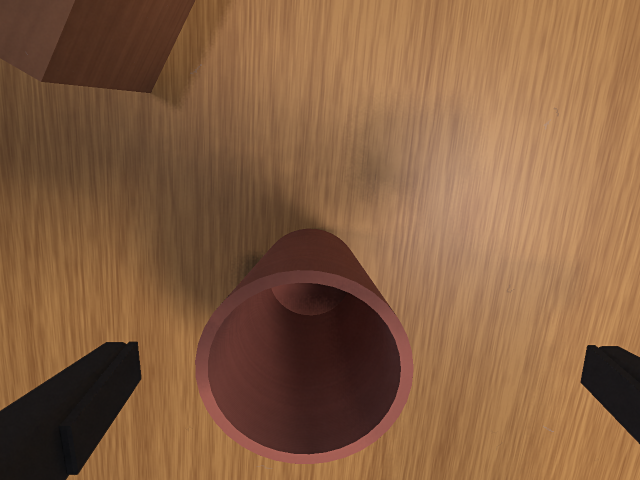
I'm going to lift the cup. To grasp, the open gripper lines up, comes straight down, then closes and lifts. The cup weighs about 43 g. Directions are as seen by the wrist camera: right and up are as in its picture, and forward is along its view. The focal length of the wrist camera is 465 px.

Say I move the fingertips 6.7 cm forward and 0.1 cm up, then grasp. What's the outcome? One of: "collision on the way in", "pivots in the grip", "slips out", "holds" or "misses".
holds

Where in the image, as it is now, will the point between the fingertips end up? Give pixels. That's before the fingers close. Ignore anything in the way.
(345, 312)
